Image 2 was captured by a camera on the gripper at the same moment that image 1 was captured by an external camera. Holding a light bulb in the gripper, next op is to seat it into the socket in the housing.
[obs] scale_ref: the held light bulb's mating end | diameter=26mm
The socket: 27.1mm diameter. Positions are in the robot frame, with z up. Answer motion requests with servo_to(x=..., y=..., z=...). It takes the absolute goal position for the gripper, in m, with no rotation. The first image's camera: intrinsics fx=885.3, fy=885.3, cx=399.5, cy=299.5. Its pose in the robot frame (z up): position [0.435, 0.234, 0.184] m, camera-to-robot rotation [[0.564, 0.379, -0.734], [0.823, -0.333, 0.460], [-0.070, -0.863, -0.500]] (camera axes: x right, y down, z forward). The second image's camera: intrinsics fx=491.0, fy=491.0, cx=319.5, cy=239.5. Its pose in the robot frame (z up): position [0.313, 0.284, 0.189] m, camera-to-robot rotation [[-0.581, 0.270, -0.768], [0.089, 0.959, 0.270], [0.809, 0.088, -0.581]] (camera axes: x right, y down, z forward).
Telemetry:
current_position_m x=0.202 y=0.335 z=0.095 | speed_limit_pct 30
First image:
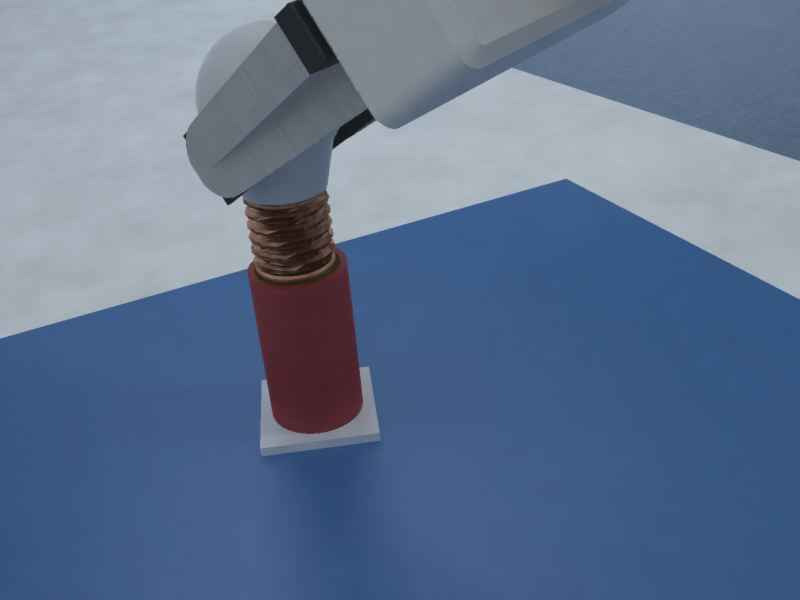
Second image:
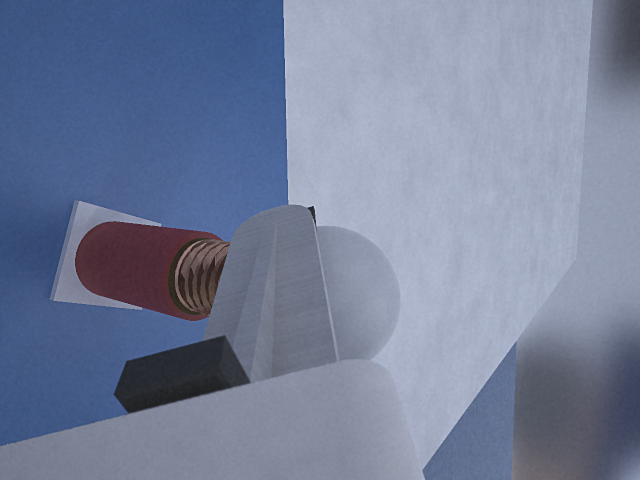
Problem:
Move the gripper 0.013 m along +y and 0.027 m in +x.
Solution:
servo_to(x=0.229, y=0.348, z=0.095)
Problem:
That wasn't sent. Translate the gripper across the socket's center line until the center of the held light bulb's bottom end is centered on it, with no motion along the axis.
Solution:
servo_to(x=0.202, y=0.335, z=0.095)
